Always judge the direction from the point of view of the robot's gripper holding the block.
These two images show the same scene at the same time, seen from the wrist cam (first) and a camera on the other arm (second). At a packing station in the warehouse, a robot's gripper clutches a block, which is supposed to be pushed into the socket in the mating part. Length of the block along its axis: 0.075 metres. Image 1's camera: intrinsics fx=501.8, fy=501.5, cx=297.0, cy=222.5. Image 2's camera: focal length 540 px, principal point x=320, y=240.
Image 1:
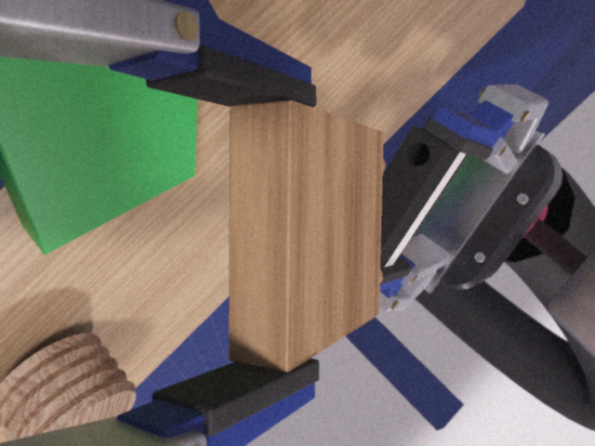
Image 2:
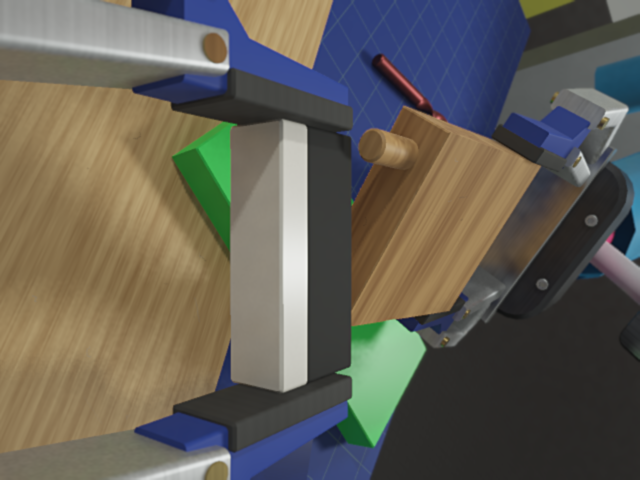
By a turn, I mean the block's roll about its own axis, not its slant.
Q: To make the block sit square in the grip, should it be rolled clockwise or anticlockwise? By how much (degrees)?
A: Anticlockwise, 2°

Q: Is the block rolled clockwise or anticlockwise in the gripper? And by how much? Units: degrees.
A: Clockwise, 2°
